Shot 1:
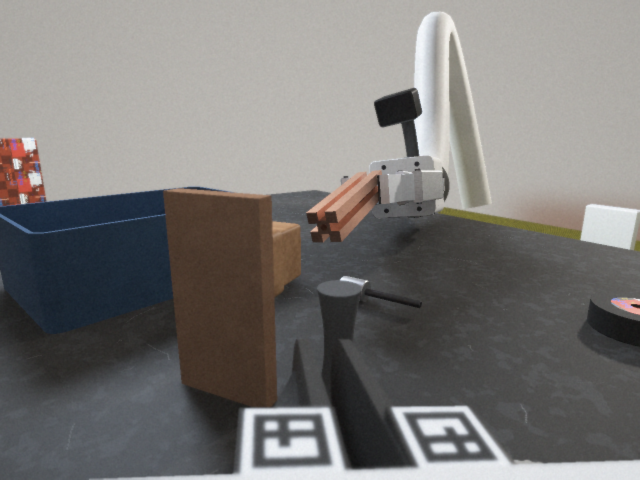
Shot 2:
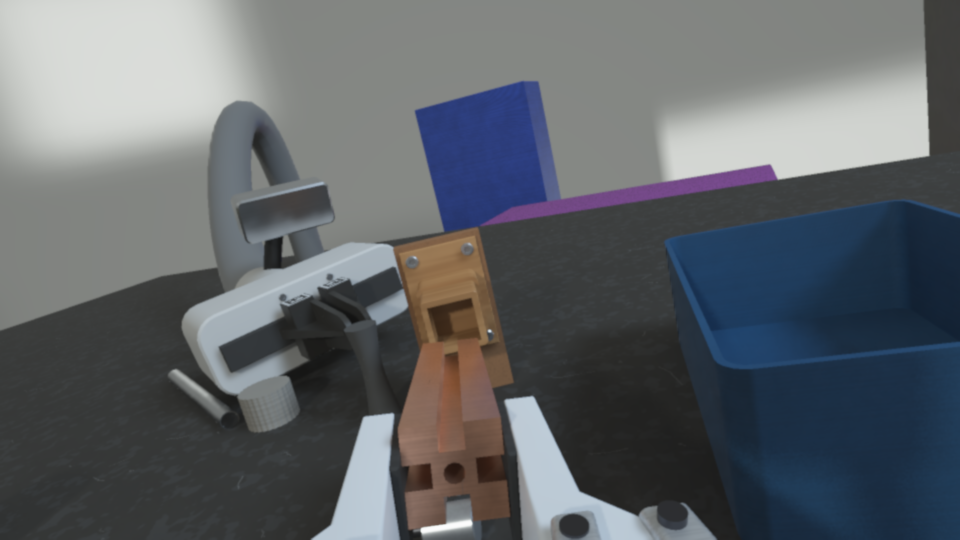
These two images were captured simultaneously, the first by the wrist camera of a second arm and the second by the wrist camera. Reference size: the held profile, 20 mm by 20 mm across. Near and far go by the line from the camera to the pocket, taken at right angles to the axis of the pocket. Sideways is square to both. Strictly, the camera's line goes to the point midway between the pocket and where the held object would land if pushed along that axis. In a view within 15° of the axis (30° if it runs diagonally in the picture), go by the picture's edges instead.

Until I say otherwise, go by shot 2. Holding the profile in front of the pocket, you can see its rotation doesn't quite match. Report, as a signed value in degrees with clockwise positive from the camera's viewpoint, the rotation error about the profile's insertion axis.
+8 degrees
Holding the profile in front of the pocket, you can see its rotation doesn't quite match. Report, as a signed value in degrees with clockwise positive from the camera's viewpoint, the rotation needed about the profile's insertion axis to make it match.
-8 degrees
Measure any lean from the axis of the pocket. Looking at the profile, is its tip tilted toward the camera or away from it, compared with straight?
away
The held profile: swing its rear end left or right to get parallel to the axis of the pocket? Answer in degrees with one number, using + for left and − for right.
-1
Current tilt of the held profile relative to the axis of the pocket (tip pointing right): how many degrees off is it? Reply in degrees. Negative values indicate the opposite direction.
1
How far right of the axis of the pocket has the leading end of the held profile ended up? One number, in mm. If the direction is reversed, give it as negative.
-2.3
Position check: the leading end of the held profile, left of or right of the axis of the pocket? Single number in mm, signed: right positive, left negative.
-2.3
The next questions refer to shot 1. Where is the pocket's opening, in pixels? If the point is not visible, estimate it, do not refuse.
[277, 247]
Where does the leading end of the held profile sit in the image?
[323, 227]
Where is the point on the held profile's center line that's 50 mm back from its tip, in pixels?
[351, 201]
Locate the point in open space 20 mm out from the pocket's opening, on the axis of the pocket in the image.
[296, 238]
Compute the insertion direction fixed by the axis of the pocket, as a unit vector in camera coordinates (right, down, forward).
[-0.42, 0.23, -0.88]
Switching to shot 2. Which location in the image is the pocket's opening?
[454, 324]
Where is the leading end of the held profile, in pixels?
[452, 367]
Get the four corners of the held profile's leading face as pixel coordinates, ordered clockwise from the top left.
[422, 343], [477, 337], [482, 391], [428, 397]
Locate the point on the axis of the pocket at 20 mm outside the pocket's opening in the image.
[456, 338]
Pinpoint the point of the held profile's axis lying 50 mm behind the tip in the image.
[453, 406]
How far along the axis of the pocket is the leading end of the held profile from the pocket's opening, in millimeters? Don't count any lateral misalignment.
51.1 mm
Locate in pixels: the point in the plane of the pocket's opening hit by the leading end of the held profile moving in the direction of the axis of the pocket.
[449, 325]
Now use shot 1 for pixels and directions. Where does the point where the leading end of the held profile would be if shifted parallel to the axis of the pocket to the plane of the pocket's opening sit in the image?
[281, 248]
